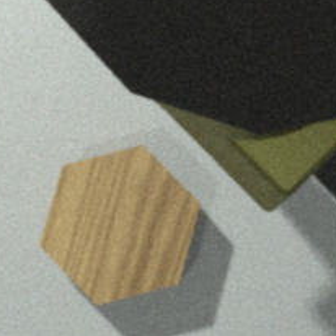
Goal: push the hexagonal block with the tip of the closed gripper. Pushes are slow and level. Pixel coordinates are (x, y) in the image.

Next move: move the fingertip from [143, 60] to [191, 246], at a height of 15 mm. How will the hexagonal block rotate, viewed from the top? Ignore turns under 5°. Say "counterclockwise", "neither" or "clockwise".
clockwise
